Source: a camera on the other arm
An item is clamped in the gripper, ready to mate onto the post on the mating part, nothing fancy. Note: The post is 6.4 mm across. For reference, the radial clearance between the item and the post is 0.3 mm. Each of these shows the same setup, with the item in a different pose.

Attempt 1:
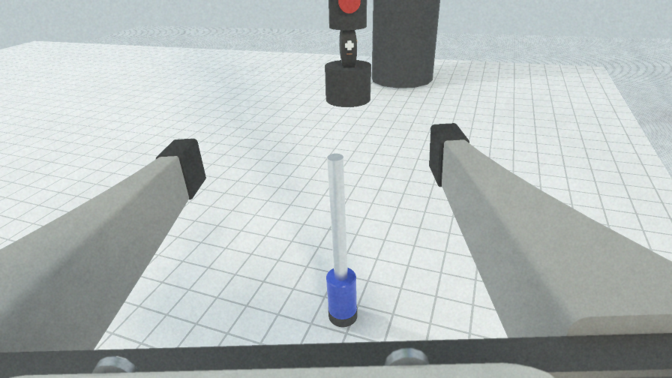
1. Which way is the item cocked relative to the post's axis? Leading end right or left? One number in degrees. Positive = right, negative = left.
-1
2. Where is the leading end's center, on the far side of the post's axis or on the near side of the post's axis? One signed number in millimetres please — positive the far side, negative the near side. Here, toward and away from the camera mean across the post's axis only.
-10.7
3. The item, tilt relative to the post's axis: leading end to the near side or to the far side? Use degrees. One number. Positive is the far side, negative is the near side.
-2
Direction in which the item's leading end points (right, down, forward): [0.03, 0.87, 0.50]
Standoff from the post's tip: 26.8 mm

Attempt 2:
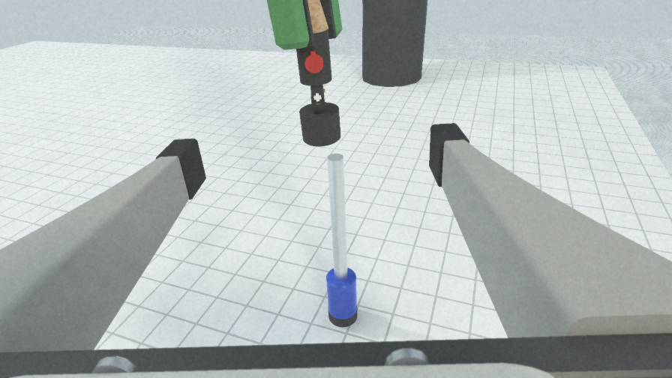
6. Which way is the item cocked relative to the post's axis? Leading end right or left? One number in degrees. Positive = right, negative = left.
2
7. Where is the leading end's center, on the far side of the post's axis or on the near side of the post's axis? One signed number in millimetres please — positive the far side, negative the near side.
3.3
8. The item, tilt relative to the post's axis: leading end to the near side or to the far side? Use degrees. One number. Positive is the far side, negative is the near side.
2
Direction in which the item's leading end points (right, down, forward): [0.08, 0.83, 0.56]
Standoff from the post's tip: 7.1 mm

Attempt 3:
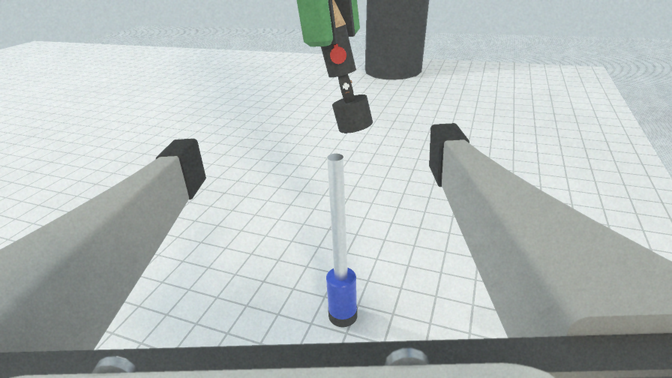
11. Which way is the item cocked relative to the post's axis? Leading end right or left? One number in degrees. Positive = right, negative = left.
12
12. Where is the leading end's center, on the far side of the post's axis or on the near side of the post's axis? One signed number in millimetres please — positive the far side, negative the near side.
19.2
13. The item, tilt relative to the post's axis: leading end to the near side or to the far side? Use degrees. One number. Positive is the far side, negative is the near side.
-7
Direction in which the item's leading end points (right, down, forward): [0.26, 0.88, 0.40]
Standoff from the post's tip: 4.1 mm

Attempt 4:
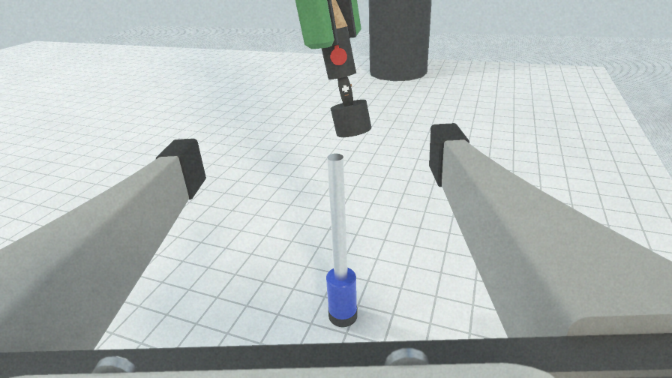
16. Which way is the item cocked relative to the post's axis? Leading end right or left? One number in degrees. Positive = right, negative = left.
10
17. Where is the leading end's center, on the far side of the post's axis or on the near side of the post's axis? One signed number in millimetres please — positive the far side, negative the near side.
14.0
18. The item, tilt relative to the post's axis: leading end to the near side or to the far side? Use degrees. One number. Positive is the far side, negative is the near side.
-11
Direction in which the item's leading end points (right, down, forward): [0.22, 0.91, 0.34]
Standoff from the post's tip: 4.1 mm

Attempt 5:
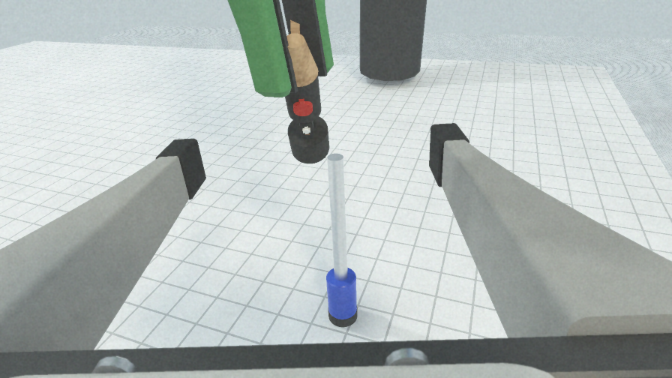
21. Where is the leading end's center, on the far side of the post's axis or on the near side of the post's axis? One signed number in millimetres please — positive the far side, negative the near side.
2.0
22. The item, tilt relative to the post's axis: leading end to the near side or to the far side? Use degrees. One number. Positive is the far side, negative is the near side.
29
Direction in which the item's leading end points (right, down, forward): [0.04, 0.48, 0.87]
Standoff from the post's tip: 3.6 mm

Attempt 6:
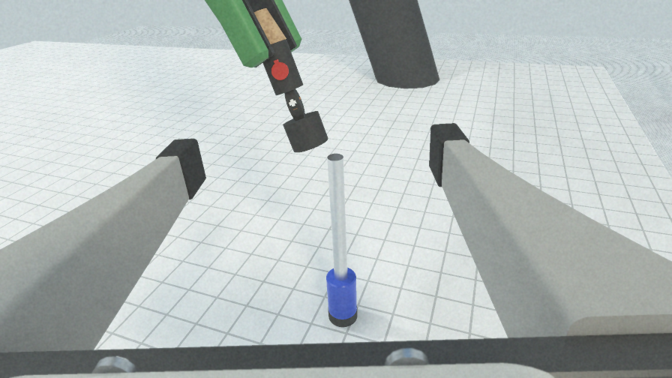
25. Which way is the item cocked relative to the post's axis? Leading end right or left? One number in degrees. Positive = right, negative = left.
17
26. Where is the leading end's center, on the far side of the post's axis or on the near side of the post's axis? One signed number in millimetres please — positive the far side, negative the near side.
6.2
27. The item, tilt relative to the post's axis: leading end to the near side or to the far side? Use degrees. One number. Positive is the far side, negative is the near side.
-14
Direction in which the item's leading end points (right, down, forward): [0.34, 0.89, 0.31]
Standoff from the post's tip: 2.8 mm

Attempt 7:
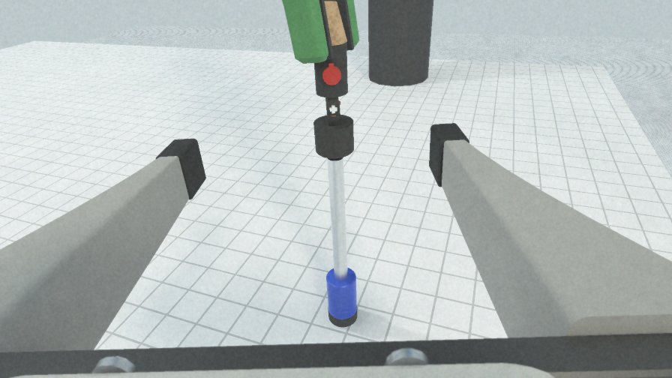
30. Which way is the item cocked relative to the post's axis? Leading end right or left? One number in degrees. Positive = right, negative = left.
0
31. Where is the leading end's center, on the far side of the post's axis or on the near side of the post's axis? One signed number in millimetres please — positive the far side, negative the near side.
0.0
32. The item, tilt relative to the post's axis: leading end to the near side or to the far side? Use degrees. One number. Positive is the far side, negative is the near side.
0
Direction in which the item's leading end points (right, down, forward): [0.05, 0.84, 0.53]
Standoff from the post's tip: 3.2 mm

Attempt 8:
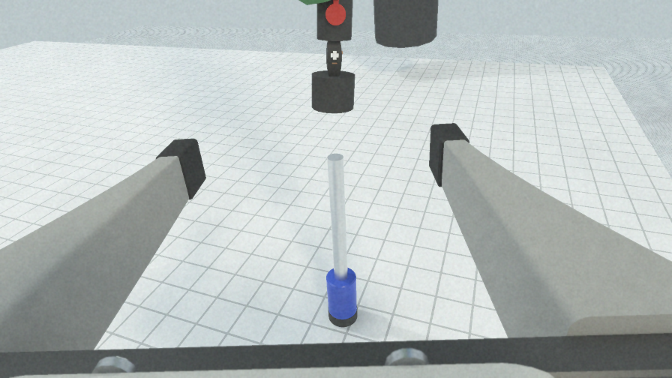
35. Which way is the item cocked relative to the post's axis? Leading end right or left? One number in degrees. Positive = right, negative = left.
-4
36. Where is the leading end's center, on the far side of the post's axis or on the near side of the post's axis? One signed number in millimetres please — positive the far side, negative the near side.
-4.4
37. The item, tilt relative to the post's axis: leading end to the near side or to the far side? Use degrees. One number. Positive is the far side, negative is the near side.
-6
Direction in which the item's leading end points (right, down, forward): [-0.02, 0.90, 0.44]
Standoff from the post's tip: 22.0 mm
